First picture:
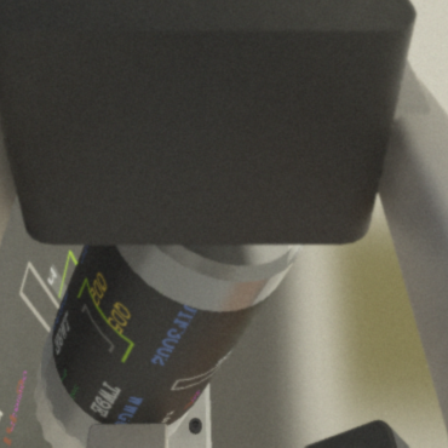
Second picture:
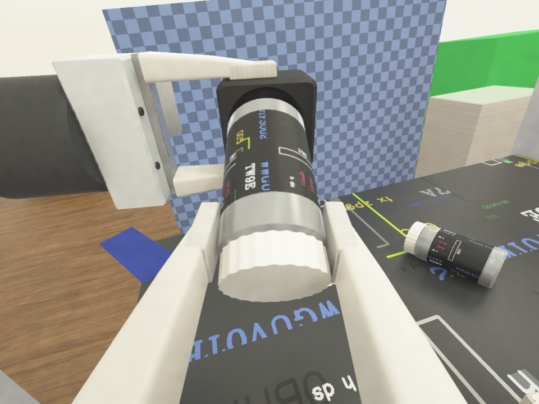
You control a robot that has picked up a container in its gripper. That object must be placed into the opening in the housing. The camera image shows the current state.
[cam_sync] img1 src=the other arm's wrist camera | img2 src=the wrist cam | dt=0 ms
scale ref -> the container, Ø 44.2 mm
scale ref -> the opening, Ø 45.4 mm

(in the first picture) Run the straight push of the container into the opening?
No. Tilt the container's rear end 21° to the right, pivoting on its leading end. Move the container 3.1 mm to the left and 0.7 mm further from the camera. Then push it straight in.
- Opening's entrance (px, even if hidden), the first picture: (204, 132)
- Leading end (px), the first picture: (218, 182)
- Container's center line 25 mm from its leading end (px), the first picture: (180, 252)
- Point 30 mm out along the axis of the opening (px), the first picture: (204, 229)
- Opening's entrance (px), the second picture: (266, 128)
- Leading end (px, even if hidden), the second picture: (265, 130)
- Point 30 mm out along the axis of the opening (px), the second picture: (268, 146)
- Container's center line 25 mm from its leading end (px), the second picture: (267, 161)
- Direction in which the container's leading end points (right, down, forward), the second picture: [-0.05, -0.81, 0.59]
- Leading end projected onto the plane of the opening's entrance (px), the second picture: (265, 124)
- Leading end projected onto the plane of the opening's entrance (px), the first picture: (219, 135)
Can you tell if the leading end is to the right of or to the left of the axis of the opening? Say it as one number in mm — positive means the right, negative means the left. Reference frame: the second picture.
-0.5
